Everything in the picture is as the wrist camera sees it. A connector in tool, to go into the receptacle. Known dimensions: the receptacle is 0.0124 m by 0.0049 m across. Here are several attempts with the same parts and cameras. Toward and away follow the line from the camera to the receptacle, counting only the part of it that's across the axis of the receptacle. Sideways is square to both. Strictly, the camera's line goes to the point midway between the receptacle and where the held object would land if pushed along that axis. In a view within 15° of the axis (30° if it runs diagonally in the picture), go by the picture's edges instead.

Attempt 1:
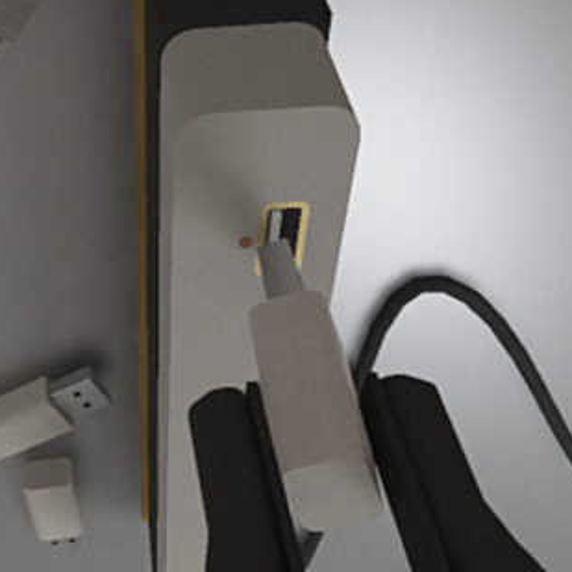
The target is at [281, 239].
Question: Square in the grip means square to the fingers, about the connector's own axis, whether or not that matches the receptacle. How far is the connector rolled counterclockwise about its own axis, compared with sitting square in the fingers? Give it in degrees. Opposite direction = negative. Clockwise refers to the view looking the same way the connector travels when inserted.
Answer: +21

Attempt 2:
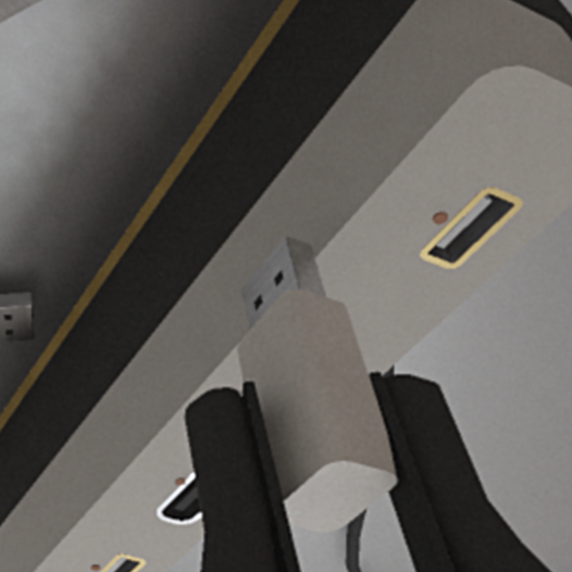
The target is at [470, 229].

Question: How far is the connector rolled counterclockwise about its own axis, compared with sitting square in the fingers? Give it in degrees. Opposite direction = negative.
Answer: -27

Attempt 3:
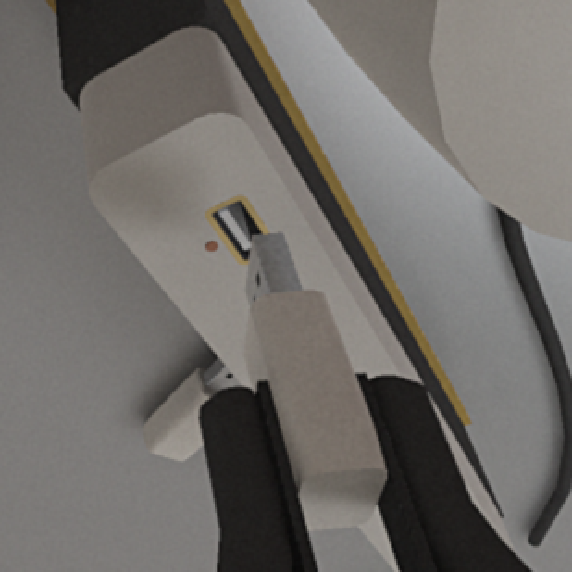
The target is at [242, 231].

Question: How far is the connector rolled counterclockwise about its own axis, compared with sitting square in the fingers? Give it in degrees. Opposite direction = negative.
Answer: 0

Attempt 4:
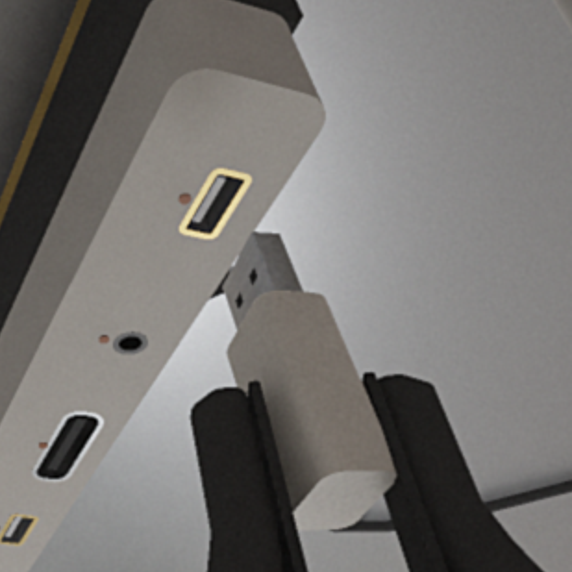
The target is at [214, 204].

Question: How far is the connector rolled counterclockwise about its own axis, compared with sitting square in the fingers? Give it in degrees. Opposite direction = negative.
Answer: -17
